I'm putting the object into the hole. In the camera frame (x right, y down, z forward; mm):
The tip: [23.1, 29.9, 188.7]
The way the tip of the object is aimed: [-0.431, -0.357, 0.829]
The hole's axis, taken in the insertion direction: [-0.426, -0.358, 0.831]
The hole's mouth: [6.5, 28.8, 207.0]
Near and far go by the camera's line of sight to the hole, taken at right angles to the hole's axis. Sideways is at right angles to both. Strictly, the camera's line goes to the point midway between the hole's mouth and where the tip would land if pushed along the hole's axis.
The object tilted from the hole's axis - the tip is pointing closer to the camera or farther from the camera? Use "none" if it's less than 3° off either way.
none
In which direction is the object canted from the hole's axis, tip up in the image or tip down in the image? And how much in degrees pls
0°
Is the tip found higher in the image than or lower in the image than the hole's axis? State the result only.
Higher
